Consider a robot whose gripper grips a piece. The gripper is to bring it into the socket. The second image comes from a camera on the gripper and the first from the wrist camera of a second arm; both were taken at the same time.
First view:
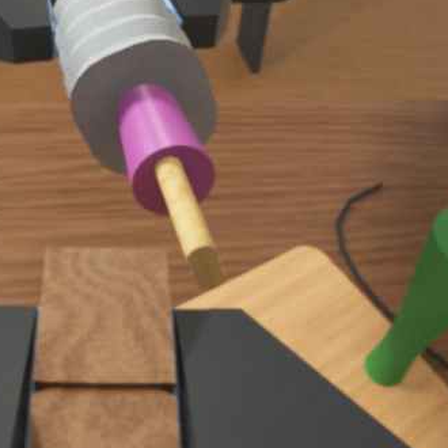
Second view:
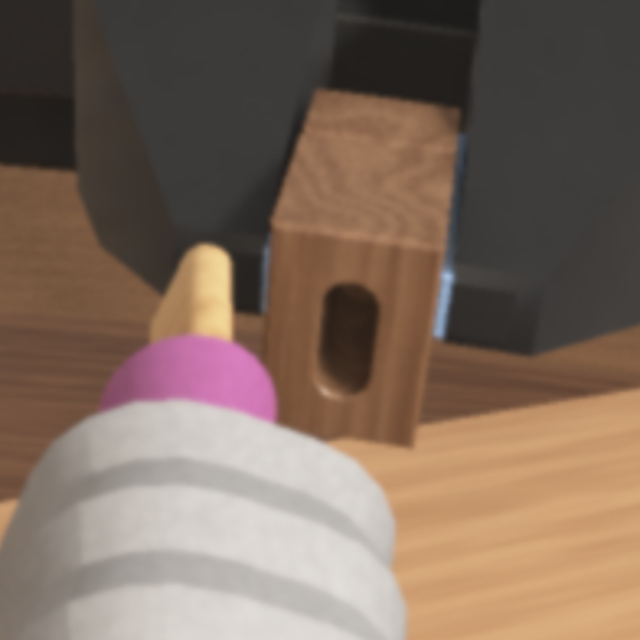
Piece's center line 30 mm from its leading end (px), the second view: (182, 567)
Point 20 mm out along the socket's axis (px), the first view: (107, 182)
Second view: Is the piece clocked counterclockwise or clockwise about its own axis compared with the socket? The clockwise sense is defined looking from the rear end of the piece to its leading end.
Clockwise
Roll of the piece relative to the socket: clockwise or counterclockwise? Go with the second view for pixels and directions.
Clockwise
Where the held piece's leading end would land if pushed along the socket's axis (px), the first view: (208, 280)
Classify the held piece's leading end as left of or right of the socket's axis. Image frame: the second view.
Left
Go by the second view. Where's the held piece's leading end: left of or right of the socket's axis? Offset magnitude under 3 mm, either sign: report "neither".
Left
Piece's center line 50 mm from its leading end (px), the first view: (123, 52)
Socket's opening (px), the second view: (346, 342)
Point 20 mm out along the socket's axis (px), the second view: (310, 505)
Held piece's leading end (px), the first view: (207, 269)
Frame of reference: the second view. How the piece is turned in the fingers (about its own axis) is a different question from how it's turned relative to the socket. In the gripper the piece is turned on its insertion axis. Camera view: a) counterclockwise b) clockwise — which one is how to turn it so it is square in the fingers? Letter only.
a
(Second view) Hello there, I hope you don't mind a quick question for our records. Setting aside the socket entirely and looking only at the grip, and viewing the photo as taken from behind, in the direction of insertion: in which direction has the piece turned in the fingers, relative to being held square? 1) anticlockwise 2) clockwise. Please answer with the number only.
2
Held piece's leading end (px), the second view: (189, 295)
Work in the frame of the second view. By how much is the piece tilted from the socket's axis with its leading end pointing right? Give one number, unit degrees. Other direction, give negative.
-11
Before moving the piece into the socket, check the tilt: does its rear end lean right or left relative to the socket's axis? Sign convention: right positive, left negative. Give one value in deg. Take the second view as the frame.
11
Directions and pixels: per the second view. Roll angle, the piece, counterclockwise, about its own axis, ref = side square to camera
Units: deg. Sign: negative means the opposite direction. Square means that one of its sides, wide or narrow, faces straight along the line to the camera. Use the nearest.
-22
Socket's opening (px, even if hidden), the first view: (105, 297)
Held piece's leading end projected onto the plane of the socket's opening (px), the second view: (194, 283)
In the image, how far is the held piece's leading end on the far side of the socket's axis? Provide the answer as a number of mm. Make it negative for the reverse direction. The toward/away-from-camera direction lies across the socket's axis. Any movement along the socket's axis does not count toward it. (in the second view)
-1.1
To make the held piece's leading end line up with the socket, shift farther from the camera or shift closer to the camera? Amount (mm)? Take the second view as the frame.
Farther, 1.1 mm
